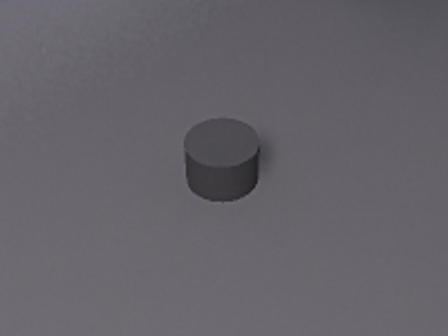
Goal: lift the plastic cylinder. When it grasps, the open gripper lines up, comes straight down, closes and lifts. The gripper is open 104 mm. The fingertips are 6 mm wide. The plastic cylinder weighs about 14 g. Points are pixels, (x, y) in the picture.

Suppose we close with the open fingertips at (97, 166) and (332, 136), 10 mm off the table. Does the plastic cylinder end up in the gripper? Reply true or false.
true
